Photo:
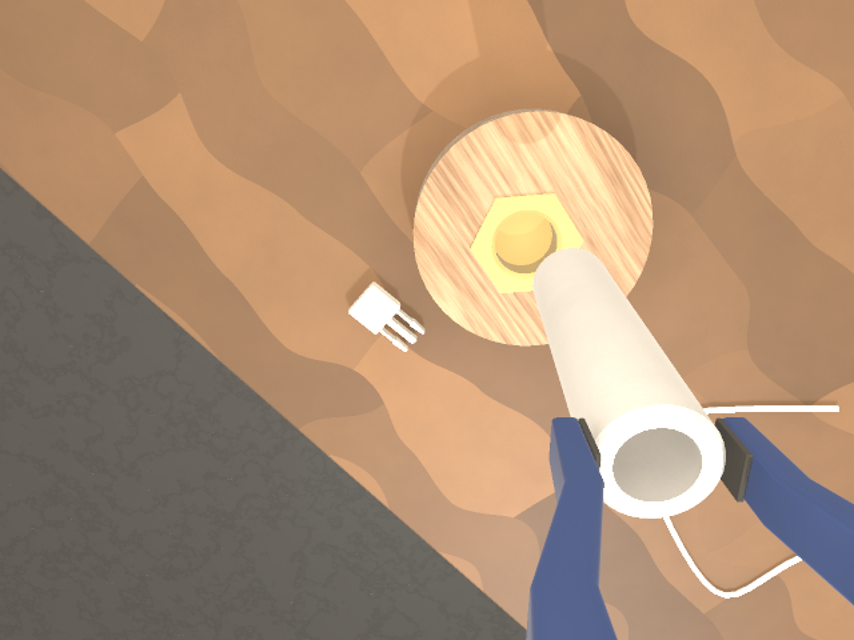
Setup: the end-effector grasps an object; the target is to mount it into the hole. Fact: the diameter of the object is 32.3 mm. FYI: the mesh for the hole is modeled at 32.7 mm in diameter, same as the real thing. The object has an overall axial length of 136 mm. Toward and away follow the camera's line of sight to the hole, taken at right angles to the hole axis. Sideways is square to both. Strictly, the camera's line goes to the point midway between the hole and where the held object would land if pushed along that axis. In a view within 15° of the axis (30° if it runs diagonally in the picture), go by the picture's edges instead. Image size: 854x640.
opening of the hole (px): [526, 244]
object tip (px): [570, 283]
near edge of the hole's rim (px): [511, 218]
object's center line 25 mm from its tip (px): [579, 303]
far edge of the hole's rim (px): [541, 270]
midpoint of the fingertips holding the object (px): [646, 440]
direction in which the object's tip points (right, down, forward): [0.05, -0.37, 0.93]
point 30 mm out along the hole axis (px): [534, 260]
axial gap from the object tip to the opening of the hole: 59.4 mm
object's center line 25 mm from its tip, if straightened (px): [582, 303]
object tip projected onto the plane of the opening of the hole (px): [547, 248]
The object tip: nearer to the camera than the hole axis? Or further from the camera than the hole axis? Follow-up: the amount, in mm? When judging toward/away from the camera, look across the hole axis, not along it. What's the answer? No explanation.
7.8 mm further
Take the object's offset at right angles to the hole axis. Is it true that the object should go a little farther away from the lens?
No
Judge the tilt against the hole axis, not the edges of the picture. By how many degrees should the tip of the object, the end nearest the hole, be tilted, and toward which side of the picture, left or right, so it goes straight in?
2.4° to the left
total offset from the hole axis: 11.4 mm
